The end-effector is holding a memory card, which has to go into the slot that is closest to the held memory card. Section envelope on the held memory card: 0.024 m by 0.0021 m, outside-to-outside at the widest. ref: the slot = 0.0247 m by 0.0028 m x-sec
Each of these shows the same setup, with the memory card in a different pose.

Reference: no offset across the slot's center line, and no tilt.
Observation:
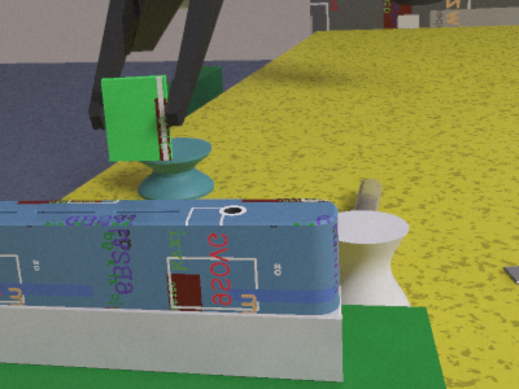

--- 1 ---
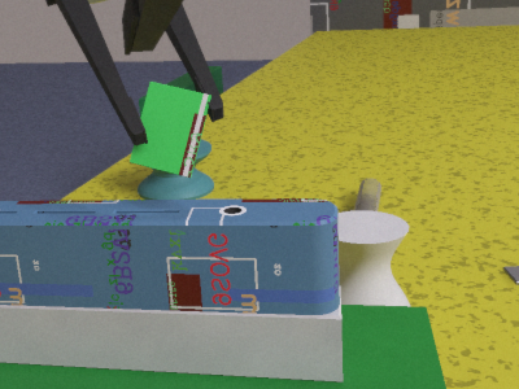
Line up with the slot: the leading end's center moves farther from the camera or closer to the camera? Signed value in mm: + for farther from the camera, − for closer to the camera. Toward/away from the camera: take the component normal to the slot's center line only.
0
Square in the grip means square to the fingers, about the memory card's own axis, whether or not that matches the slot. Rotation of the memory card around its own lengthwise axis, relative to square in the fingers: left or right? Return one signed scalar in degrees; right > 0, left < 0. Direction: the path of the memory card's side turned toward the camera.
-17
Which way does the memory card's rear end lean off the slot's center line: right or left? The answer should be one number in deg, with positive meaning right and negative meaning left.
20
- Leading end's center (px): (159, 170)
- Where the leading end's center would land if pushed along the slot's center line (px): (163, 209)
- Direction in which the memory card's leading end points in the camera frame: [-0.25, 0.97, 0.01]

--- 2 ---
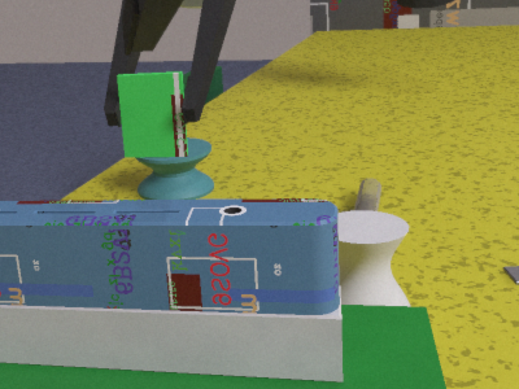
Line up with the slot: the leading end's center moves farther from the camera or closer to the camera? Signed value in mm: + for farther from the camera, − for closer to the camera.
0
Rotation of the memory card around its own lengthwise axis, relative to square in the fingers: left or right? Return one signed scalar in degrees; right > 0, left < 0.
0
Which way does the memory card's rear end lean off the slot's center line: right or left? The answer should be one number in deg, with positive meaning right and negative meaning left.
0
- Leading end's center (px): (156, 156)
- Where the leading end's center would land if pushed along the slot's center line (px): (161, 209)
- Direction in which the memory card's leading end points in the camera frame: [0.10, 0.95, 0.30]
